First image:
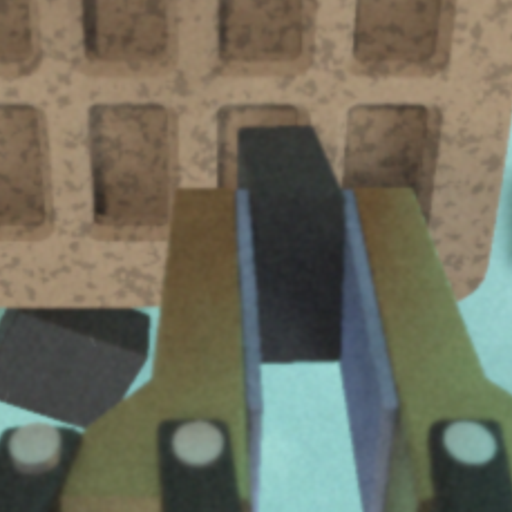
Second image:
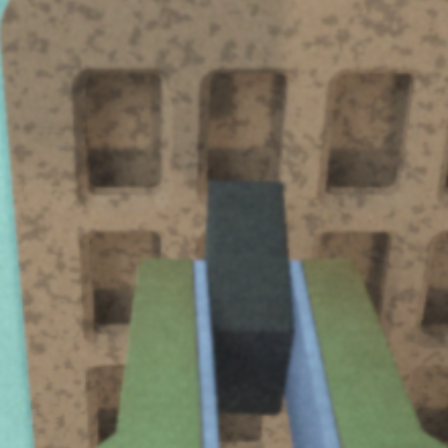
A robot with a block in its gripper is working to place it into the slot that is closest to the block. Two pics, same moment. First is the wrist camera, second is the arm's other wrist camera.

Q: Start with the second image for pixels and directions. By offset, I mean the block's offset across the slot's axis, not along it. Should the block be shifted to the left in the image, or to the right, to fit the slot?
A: It should be shifted to the right.
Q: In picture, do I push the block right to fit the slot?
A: Yes
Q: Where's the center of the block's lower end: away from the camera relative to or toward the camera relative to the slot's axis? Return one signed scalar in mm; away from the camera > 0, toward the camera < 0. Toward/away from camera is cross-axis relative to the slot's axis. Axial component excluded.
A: 6.1
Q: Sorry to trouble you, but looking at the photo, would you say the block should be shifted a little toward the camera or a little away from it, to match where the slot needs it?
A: toward
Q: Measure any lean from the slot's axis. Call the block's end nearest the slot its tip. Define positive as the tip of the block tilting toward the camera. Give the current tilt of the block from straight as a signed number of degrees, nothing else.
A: 14.4
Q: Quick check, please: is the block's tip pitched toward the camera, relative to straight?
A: Yes
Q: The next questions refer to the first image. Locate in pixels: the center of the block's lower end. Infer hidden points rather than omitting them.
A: (275, 198)
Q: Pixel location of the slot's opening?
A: (256, 173)
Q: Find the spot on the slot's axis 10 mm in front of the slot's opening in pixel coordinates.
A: (259, 212)
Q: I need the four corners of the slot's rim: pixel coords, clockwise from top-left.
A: (217, 110), (299, 110), (293, 232), (216, 232)
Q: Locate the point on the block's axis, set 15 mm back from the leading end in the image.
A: (287, 242)
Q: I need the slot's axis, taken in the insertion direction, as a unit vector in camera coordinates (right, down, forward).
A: [0.00, -0.45, 0.89]
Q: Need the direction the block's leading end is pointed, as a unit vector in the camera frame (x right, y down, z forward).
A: [-0.04, -0.20, 0.98]
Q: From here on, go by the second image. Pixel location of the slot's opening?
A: (247, 142)
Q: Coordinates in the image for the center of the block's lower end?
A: (241, 226)
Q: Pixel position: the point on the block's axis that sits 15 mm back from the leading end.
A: (244, 306)
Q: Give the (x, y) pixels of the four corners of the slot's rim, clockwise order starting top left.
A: (210, 78), (290, 78), (281, 201), (206, 201)
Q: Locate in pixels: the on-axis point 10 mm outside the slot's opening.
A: (252, 175)
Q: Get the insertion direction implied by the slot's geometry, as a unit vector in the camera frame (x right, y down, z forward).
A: [0.00, -0.47, 0.88]
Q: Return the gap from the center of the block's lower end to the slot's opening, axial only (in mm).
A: 15.0
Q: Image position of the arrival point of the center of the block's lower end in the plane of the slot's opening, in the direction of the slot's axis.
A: (235, 174)
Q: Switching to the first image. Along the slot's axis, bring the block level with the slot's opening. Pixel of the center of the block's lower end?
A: (268, 140)
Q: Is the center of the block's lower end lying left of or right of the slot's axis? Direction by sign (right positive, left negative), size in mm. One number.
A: 2.5
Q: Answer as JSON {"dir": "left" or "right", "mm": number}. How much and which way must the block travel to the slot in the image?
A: {"dir": "left", "mm": 2.5}
